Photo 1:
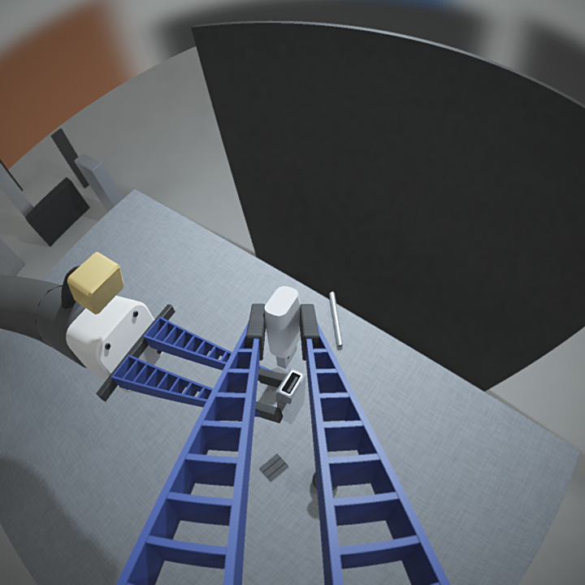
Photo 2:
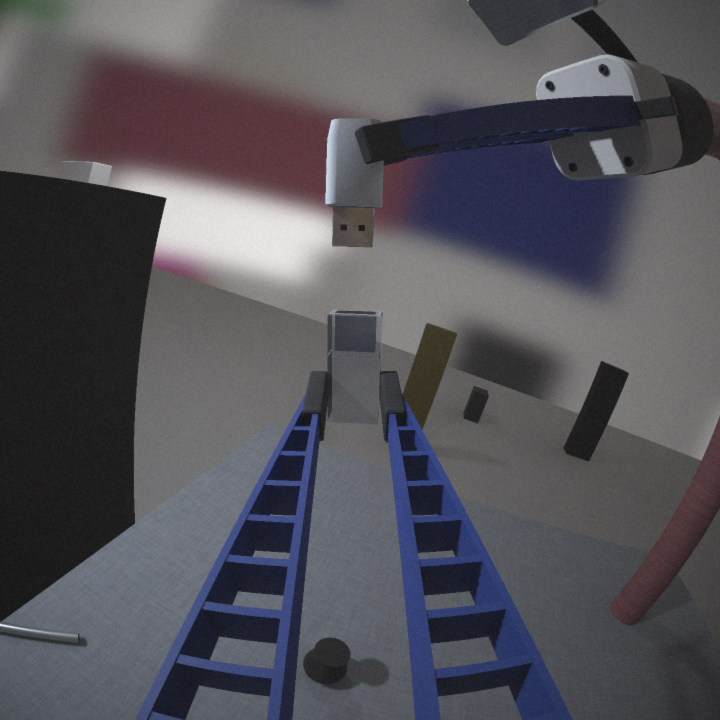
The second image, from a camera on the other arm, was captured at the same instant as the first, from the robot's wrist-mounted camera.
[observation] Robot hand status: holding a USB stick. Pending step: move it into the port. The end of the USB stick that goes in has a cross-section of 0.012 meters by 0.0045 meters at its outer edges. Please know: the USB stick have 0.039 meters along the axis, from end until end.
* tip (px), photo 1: (287, 357)
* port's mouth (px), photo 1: (291, 382)
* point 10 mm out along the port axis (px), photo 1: (291, 373)
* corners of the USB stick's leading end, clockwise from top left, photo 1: (288, 346), (297, 349), (285, 369), (277, 365)
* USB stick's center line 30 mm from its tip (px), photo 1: (283, 315)
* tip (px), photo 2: (352, 246)
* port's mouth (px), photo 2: (356, 312)
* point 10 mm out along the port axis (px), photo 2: (356, 280)
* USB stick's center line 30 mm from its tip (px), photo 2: (355, 149)
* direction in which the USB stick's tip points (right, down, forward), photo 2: [-0.03, 0.95, 0.32]
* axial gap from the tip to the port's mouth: 20.5 mm
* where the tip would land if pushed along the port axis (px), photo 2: (351, 313)
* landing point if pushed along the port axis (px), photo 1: (287, 379)
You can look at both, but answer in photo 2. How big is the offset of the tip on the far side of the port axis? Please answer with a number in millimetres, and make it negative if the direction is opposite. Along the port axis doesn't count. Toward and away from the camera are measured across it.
-2.4
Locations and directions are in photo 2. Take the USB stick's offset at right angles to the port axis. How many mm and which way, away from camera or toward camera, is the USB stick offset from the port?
2.4 mm toward the camera.
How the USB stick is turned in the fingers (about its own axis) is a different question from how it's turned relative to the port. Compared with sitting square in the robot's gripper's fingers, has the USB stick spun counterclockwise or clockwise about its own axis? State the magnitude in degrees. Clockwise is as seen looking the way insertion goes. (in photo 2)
clockwise, 27 deg
